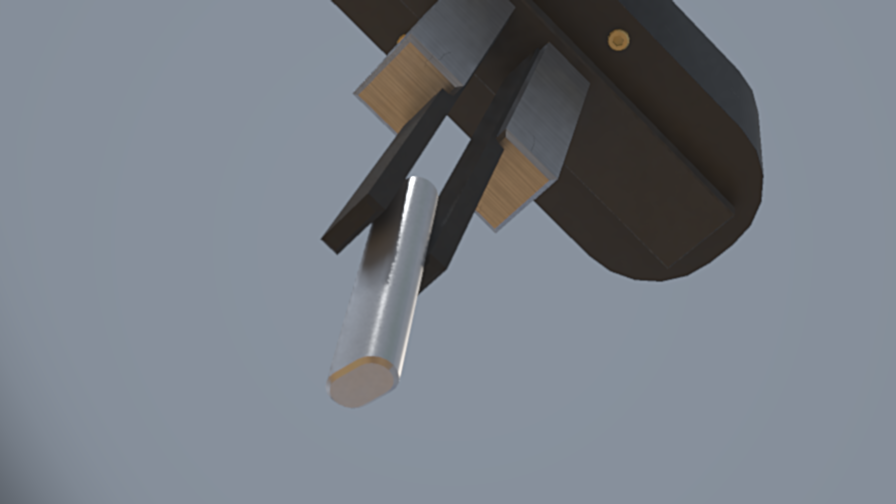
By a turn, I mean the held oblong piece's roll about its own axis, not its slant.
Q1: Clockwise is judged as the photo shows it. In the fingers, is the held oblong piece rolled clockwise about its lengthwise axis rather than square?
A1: yes
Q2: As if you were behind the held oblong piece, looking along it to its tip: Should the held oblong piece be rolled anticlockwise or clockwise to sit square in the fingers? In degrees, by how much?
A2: clockwise, 10 degrees
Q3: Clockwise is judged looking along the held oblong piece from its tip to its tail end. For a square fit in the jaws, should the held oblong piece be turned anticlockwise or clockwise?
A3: anticlockwise
